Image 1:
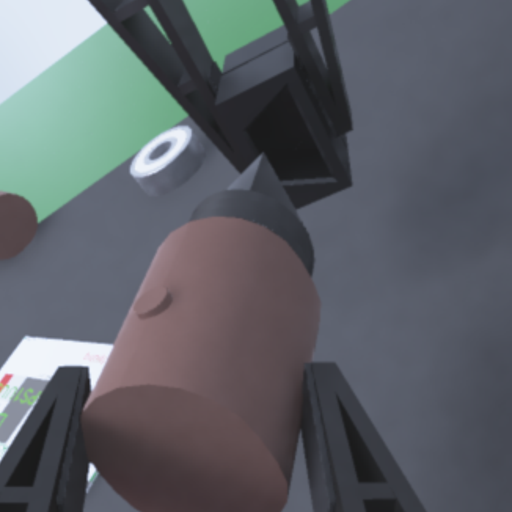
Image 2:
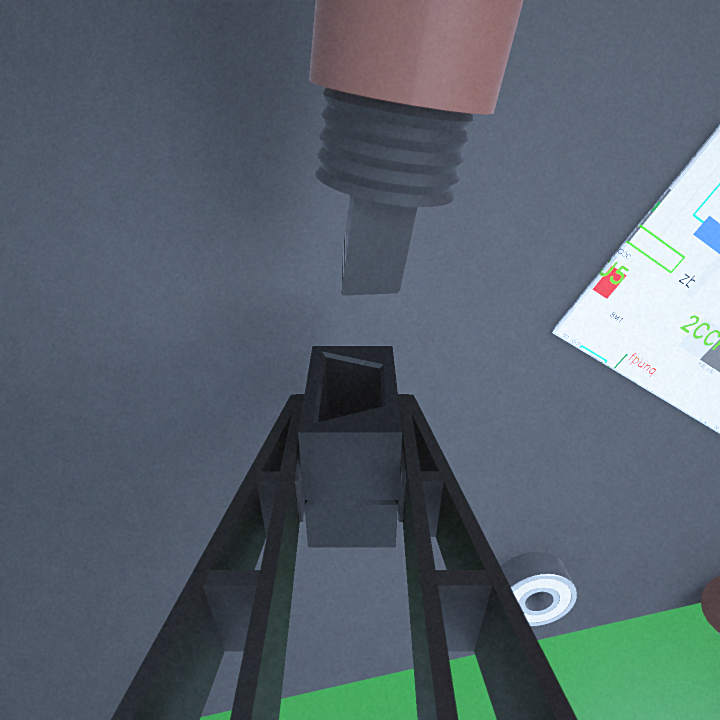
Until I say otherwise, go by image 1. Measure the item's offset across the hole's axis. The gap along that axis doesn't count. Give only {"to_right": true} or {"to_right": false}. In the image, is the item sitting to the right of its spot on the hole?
{"to_right": false}

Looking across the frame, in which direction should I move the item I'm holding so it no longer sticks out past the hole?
To the right.

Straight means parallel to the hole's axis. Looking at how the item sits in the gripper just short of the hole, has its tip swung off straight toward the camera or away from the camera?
Its tip has swung 3° toward the camera.

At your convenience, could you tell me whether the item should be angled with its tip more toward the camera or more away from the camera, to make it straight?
Away

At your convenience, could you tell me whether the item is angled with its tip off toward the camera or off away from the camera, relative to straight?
Toward

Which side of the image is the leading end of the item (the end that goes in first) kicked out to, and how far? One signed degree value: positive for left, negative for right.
-8°

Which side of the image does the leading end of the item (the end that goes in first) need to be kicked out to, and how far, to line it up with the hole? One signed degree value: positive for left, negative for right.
8°
